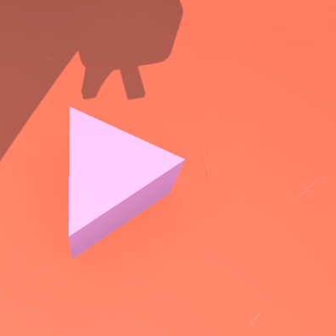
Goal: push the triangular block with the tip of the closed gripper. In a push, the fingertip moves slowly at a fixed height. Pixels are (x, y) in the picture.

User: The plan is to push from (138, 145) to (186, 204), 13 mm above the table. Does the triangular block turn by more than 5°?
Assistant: Yes.

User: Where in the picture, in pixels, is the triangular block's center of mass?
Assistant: (106, 182)

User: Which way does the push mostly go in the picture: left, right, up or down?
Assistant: down
